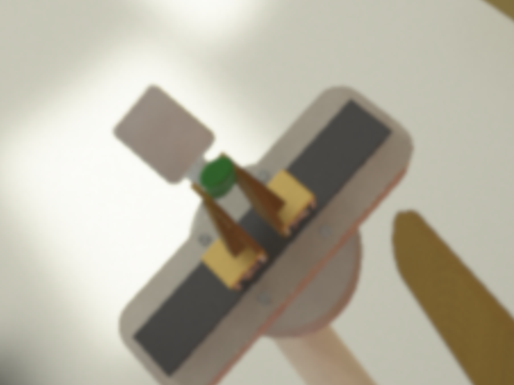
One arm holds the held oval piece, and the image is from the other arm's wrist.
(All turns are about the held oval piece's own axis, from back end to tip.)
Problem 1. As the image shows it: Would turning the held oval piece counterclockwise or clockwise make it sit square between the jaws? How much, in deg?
Counterclockwise, 6°

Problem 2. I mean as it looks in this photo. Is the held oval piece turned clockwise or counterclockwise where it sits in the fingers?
Clockwise

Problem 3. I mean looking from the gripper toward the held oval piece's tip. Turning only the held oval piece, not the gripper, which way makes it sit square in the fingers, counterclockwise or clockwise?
Clockwise
